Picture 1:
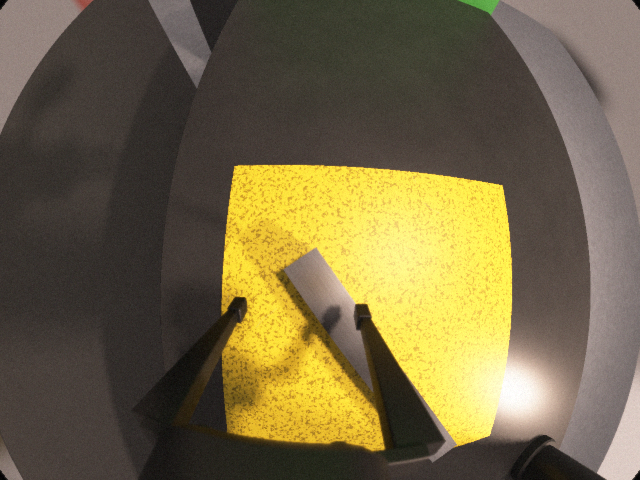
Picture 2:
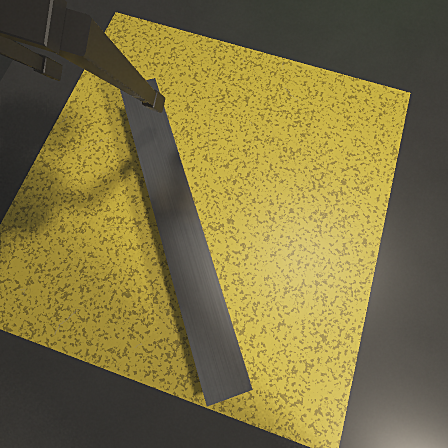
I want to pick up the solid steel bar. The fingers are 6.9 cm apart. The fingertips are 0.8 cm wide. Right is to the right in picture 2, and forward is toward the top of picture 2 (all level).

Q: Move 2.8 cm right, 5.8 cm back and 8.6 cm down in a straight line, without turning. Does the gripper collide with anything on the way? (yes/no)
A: yes
